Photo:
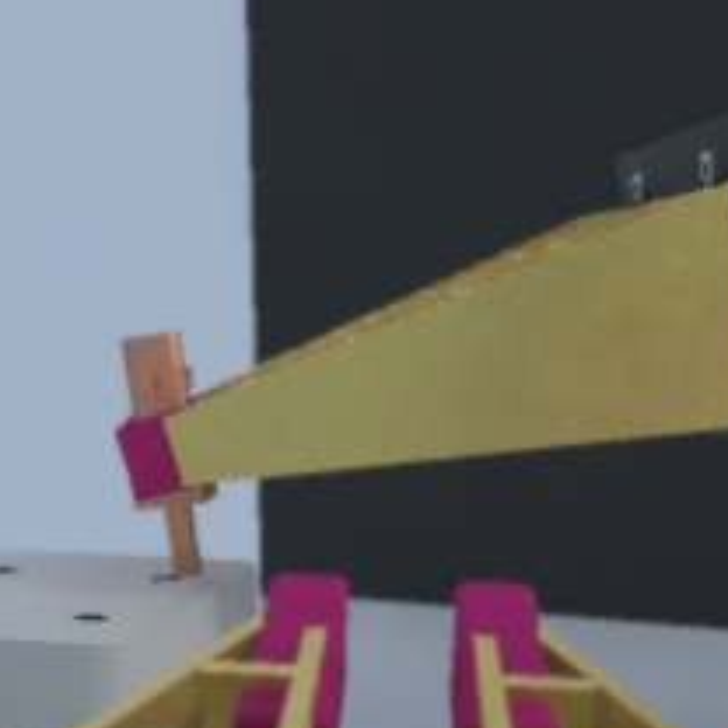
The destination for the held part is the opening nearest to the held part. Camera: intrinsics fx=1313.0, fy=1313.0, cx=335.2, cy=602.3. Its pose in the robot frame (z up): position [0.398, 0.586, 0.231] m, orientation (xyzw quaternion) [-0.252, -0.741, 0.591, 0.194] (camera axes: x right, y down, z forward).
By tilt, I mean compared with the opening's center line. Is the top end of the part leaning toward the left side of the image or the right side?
Left side
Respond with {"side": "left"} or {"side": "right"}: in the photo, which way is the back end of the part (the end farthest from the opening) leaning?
{"side": "left"}
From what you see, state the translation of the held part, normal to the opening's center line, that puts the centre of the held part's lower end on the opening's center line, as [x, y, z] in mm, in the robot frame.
[2.8, -2.2, 0.0]
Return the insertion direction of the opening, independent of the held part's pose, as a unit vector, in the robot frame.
[0.00, 0.00, -1.00]
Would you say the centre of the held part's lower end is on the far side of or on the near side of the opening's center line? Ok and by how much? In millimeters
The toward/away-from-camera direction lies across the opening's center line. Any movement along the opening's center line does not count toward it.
Hard to tell from this view: somewhere between 6.0 mm to the near side and 6.0 mm to the far side. I'd look again from closer, or from another side.
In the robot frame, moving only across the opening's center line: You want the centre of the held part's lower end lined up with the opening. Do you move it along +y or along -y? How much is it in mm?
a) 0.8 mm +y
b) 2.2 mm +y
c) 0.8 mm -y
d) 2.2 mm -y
d
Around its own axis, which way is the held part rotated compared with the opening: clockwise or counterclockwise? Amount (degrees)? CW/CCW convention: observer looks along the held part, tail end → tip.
Hard to tell from this view: somewhere between 22° clockwise and 45° counterclockwise. A closer look or another angle would help.
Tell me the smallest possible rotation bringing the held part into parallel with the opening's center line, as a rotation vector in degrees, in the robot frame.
[-6, -4, 0]
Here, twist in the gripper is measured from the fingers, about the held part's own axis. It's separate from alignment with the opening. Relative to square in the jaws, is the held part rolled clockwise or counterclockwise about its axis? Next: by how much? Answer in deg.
Hard to tell from this view: somewhere between 47° clockwise and 20° counterclockwise. I'd look again from closer, or from another side.
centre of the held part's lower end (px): [188, 575]
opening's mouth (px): [167, 577]
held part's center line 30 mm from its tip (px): [158, 389]
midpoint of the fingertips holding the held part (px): [132, 456]
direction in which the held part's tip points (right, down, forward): [0.14, 0.97, 0.19]
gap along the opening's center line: 0.4 mm
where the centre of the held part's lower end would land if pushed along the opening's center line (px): [188, 577]
